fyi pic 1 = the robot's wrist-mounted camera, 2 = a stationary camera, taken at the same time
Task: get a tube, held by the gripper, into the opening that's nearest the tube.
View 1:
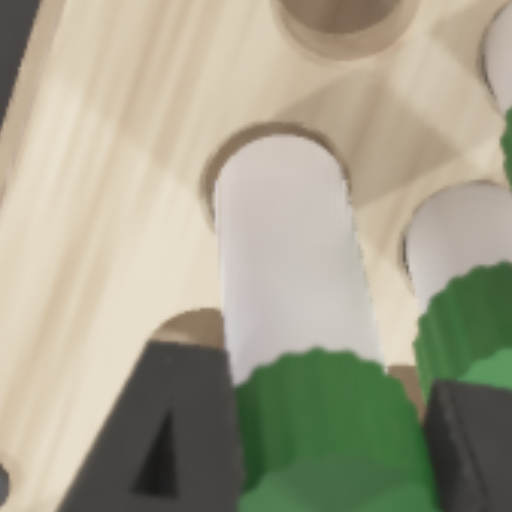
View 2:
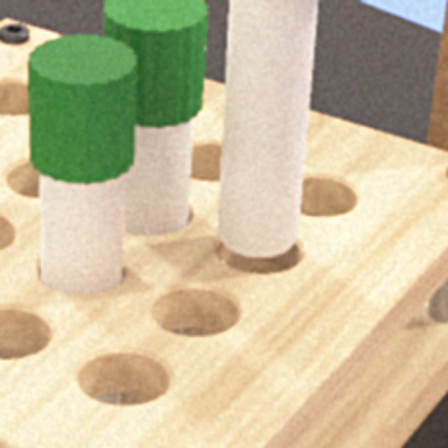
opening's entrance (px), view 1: (274, 190)
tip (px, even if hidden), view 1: (280, 193)
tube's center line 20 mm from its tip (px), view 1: (296, 302)
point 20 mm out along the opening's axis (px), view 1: (289, 298)
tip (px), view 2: (257, 237)
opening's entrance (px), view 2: (259, 249)
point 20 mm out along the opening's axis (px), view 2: (269, 115)
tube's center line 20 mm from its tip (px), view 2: (266, 103)
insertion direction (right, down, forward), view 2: [-0.03, 0.78, 0.63]
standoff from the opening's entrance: 2.1 mm
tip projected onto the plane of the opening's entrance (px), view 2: (256, 251)
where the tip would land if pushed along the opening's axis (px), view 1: (278, 183)
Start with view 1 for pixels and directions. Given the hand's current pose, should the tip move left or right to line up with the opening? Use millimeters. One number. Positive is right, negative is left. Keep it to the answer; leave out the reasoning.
-0.4
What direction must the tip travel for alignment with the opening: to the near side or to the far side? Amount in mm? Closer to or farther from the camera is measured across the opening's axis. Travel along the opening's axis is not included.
0.6 mm to the far side
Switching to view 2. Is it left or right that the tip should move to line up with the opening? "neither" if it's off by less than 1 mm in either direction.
neither
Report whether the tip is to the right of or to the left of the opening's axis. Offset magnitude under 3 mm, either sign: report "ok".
ok
